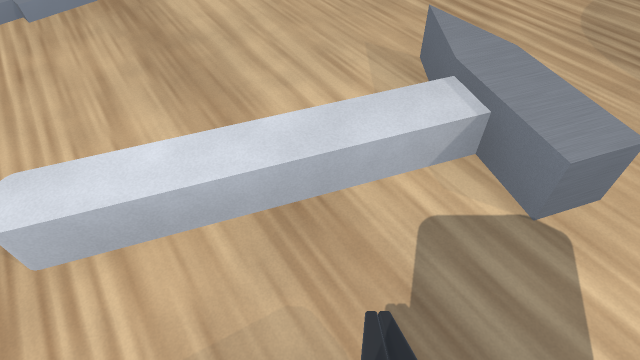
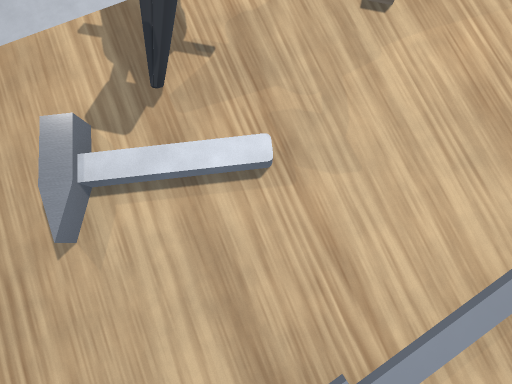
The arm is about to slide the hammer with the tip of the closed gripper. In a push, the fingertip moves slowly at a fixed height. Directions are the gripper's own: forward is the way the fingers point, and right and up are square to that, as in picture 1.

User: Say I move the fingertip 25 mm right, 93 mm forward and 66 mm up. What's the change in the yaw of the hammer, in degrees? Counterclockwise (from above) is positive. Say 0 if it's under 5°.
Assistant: -54

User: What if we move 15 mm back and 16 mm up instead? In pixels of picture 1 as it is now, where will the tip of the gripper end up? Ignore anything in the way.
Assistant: [386, 309]

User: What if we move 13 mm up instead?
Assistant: [377, 285]

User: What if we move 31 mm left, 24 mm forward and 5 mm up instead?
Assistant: [261, 270]

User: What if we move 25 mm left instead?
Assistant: [270, 336]

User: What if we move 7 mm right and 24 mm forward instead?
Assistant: [391, 286]
